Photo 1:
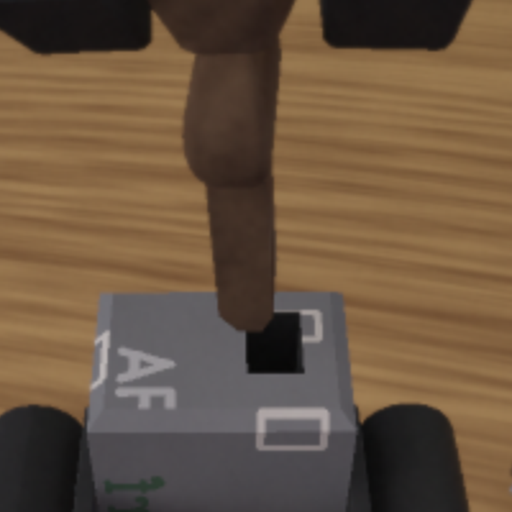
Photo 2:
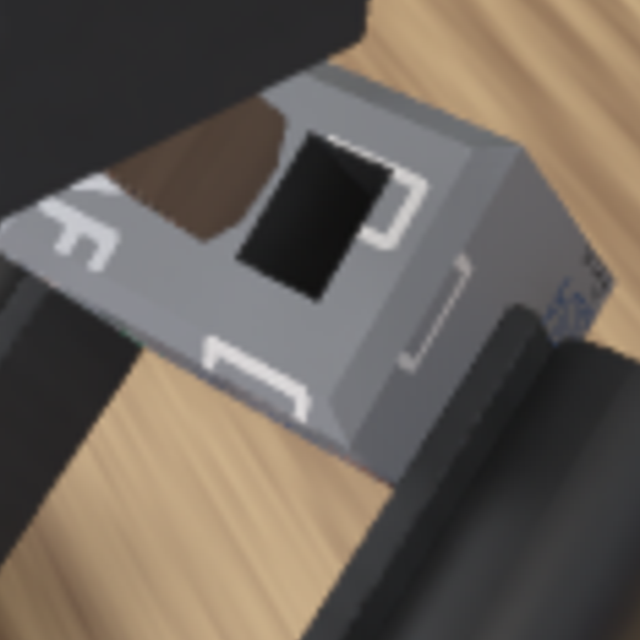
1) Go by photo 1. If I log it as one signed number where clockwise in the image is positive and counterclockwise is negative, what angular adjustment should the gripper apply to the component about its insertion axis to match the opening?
-5°

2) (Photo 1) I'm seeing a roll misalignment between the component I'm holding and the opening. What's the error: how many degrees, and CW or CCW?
5° CW

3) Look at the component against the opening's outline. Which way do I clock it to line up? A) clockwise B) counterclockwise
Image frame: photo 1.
B

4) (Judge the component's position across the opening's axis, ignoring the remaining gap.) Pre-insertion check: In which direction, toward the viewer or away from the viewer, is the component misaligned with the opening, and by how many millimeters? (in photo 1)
Toward the viewer, 1 mm

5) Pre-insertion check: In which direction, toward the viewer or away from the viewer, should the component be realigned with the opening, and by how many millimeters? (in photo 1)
Away from the viewer, 1 mm

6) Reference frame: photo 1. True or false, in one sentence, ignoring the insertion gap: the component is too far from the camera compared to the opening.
False, it is not too far from the camera.

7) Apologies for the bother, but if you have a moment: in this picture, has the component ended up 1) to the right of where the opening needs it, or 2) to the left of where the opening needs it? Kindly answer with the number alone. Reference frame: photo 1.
2

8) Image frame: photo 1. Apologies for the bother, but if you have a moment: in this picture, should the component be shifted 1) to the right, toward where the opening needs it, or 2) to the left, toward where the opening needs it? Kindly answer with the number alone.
1

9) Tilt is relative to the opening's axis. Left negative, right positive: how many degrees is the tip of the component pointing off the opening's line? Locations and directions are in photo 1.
4°

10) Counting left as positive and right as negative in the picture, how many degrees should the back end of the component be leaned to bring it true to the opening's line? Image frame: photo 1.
-4°
